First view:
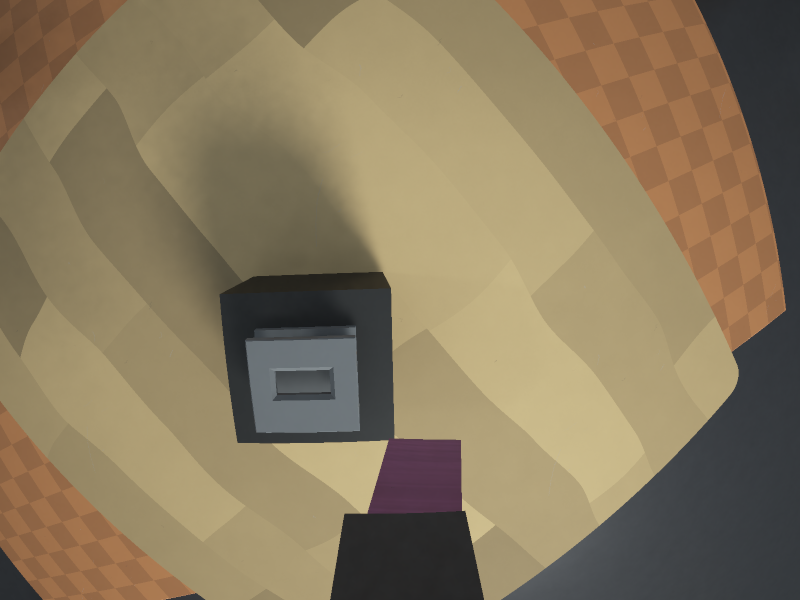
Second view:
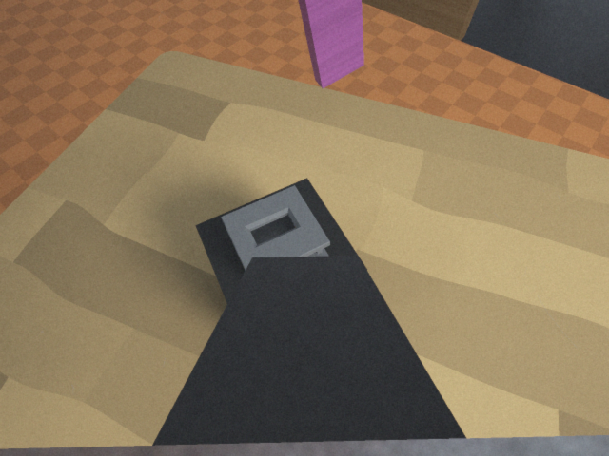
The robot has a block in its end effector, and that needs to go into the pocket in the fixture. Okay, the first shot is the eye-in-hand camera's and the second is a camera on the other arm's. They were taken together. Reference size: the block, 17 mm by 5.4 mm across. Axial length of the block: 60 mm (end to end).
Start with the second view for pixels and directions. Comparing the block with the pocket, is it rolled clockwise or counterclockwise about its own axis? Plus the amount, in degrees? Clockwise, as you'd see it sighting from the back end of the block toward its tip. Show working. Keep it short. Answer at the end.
Across its tip, its midline runs from (320, 84) to (358, 63)
Matched to the pocket, that would run from (320, 84) to (358, 63)
So it's rolled about 0°
Answer: 0°
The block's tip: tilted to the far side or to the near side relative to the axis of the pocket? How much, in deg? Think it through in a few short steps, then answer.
If it were straight, the block would be seen about 54° from end-on
It's seen about 48° from end-on
Its back end leans 54 - 48 = 6° to the near side, so its tip points to the far side
Answer: 6° to the far side
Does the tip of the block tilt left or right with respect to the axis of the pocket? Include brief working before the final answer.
Tip at (339, 73)
20 mm back along its center line: (333, 20)
If it were straight, that would be at (344, 15)
The difference has a component of 11.6 px left
At about 3.3 px/mm, that's 11.6 / 3.3 = 3.5 mm
Its back end leans asin(3.5 / 20) = 10° that way, so its tip points right
Answer: Right
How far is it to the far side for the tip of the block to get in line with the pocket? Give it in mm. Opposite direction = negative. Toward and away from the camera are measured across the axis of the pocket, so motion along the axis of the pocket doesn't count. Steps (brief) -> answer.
The second view: tip at (339, 73), pocket at (272, 226)
The first view: tip at (425, 447), pocket at (302, 384)
Let g be the gap along the axis, d the offset away from the second view's camera, and s the offset to the right in the second view
s ≈ 31.4 mm
In the second view it looks 48.3 mm out along the axis: 0.5 g + 0.85 d - 0.16 s = 48.3
In the first view it looks 5.6 mm out along the axis: 0.37 g - 0.93 d + 0.04 s = 5.6
Solving: g = 68.4 mm, d = 22.5 mm
Answer: -22.5
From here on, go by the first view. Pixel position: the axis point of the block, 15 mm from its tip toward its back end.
(420, 482)
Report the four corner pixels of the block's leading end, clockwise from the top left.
(391, 439), (458, 440), (457, 455), (392, 454)
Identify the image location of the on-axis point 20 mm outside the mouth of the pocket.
(295, 404)
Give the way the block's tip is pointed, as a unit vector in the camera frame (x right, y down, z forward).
[0.11, -0.19, 0.98]
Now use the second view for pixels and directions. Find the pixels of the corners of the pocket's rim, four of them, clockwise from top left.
(248, 227), (287, 210), (296, 225), (256, 243)
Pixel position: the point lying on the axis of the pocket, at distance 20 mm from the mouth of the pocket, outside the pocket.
(267, 204)
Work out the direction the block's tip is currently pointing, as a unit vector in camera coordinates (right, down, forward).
[0.19, 0.38, 0.90]
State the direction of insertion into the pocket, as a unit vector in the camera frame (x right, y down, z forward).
[0.02, 0.49, 0.87]
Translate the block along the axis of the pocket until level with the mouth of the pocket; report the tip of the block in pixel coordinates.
(330, 187)
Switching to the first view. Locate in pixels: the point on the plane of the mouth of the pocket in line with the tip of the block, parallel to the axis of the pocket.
(399, 363)
